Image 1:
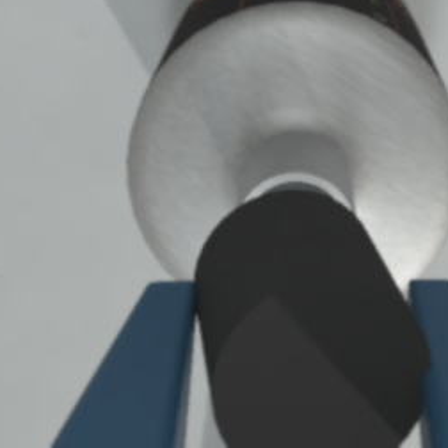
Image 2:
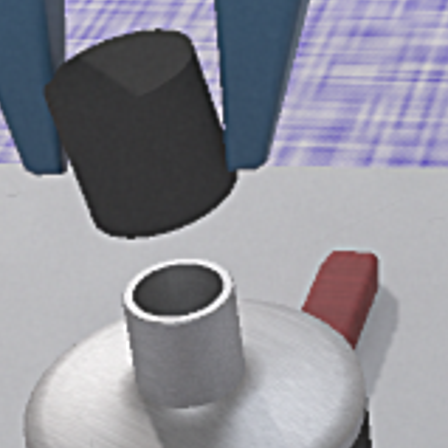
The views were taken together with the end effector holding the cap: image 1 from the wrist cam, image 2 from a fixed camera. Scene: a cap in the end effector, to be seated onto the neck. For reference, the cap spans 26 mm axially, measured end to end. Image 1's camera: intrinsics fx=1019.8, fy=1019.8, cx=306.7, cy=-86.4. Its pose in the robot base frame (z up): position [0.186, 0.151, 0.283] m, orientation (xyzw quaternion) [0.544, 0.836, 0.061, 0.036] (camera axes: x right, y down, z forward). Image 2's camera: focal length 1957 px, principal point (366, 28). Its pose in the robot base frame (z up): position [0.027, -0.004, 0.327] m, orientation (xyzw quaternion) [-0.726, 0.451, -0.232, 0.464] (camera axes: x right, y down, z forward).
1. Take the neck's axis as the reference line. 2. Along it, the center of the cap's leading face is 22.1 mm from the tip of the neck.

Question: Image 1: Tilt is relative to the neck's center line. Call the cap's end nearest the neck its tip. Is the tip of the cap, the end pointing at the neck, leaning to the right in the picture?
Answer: No
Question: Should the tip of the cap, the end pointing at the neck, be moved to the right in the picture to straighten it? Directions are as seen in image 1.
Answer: Yes
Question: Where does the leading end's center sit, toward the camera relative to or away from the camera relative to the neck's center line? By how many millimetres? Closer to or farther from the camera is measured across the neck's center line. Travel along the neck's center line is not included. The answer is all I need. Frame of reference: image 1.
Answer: Toward, 3 mm
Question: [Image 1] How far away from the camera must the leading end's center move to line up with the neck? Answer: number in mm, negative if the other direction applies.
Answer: 3
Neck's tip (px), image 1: (295, 229)
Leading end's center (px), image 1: (286, 277)
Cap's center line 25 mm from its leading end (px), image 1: (322, 381)
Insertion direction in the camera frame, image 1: [-0.01, -0.14, 0.99]
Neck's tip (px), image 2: (178, 289)
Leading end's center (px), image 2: (165, 195)
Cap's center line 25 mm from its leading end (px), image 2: (119, 71)
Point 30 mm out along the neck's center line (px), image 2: (156, 146)
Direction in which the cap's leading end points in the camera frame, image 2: [0.26, 0.86, 0.43]
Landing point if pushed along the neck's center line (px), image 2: (181, 300)
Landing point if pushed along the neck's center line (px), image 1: (288, 210)
